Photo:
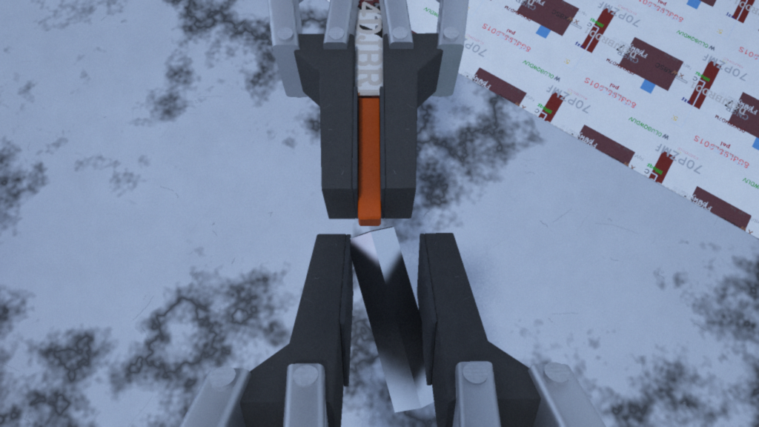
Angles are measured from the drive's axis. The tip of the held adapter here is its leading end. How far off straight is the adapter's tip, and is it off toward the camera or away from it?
13°, toward the camera
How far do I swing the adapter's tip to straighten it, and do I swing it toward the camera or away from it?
13°, away from the camera
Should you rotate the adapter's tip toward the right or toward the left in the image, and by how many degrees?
Toward the right, 16°
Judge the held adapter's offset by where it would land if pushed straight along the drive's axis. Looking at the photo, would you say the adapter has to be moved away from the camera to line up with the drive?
Yes
